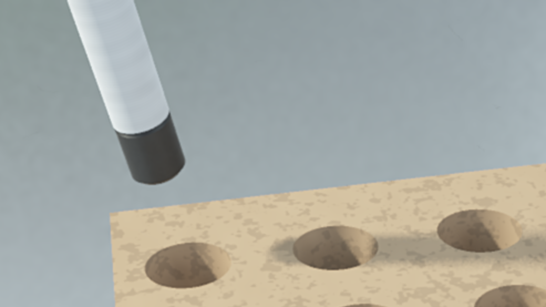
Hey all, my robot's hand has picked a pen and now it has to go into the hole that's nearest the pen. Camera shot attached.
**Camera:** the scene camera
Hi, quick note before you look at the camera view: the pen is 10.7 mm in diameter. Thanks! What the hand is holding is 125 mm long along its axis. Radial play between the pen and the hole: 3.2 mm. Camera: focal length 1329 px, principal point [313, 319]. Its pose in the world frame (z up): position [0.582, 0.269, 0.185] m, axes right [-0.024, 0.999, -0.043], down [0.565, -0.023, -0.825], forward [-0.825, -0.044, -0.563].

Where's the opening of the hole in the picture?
[188, 264]

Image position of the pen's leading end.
[159, 171]

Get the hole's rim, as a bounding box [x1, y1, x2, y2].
[144, 242, 231, 288]

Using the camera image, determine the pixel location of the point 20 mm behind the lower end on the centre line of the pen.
[128, 82]

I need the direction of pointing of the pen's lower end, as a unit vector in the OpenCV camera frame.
[0.20, 0.73, 0.65]

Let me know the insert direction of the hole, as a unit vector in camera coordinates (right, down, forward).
[0.04, 0.83, 0.56]

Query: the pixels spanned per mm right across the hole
5.1

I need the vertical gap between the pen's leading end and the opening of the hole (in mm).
19.6

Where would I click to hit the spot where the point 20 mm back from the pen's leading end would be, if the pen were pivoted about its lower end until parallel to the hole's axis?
[147, 73]

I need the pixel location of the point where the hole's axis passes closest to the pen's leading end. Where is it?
[178, 176]

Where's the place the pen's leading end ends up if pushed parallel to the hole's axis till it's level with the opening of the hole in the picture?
[170, 258]

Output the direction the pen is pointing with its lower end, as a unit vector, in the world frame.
[-0.12, 0.16, -0.98]

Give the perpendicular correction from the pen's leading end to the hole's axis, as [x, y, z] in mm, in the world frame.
[2.5, 3.8, 0.0]

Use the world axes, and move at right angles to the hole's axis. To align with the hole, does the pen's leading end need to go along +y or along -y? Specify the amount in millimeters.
3.8 mm +y

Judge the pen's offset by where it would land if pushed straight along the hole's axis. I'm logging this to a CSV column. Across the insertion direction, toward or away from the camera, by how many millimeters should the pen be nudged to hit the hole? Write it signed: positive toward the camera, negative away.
3.1

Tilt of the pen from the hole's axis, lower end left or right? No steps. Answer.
right

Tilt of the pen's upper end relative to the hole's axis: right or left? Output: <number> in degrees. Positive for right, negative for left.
-10

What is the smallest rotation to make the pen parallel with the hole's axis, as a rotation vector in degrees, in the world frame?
[-9, -7, 0]

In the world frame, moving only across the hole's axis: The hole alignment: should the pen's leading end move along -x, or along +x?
+x

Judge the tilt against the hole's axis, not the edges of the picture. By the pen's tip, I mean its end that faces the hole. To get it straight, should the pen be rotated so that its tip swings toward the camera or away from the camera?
Toward the camera
